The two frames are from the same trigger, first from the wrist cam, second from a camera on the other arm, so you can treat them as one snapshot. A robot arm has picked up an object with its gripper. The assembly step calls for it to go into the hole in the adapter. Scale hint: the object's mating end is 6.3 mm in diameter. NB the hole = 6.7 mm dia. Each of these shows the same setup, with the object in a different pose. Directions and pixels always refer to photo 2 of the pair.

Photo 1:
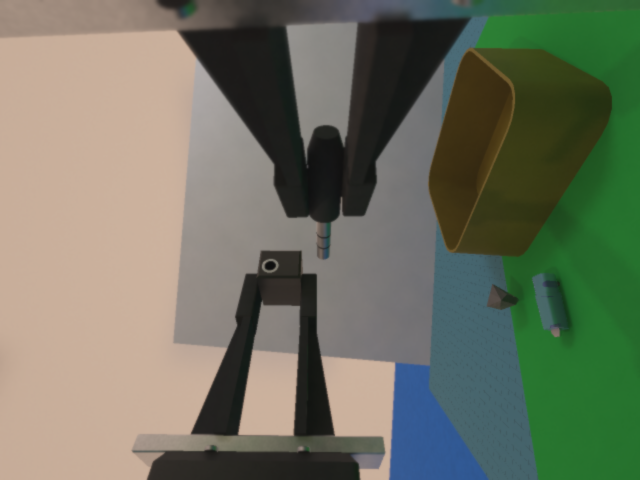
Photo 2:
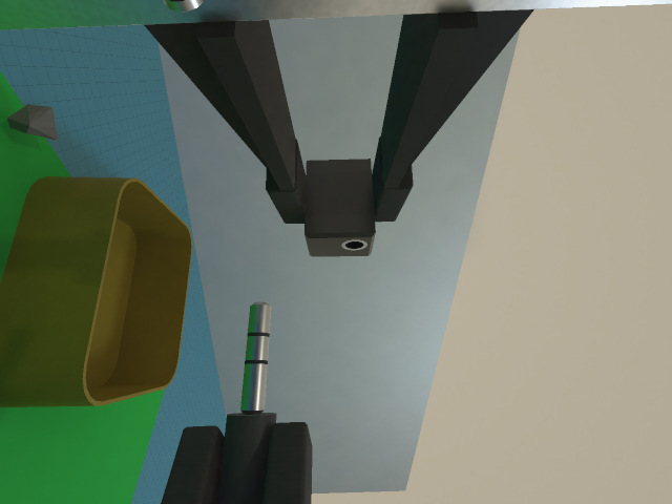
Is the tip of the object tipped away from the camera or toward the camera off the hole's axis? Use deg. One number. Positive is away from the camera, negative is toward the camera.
0
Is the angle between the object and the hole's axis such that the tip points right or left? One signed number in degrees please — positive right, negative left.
0
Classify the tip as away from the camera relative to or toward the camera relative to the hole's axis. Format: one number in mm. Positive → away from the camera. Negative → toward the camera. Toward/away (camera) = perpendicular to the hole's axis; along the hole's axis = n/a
-7.9
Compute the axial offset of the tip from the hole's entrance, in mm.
23.6

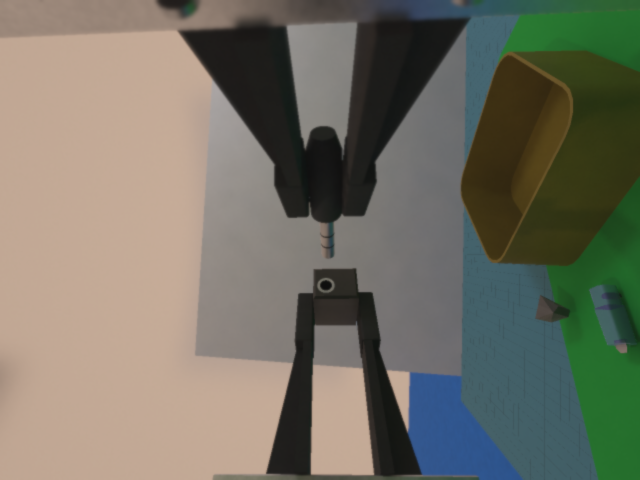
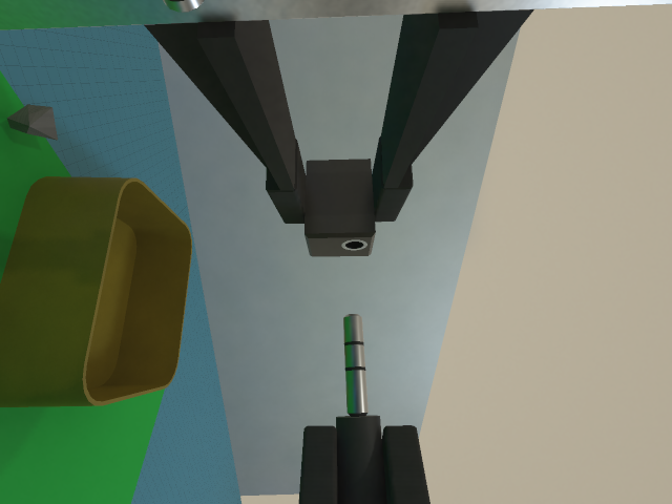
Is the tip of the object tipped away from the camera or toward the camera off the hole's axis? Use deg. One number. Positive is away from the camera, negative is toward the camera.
2
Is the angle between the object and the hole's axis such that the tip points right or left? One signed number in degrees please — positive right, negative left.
-1
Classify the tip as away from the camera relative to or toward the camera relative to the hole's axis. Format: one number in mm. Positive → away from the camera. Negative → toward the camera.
1.3
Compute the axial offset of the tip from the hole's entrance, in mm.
25.1

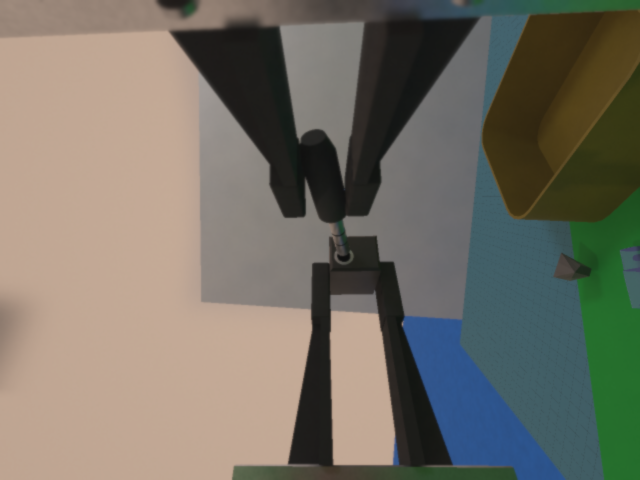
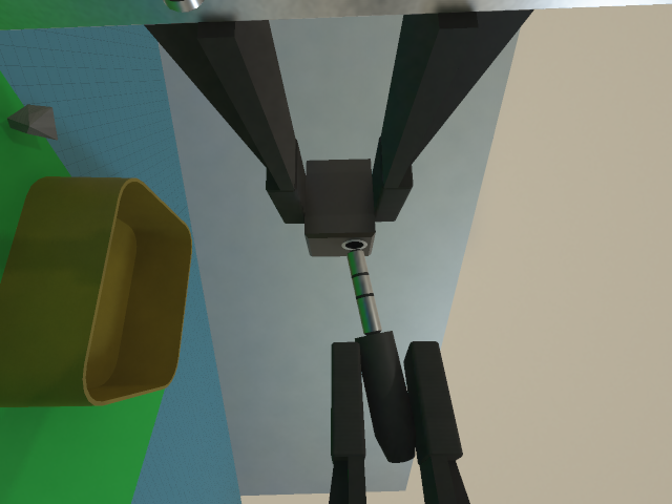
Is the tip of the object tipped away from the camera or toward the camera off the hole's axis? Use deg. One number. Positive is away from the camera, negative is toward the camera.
-7
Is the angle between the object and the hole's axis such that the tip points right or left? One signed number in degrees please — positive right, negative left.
-10
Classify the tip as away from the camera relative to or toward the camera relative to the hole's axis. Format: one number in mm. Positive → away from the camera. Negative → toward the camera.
1.7
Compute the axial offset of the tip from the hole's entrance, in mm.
1.6
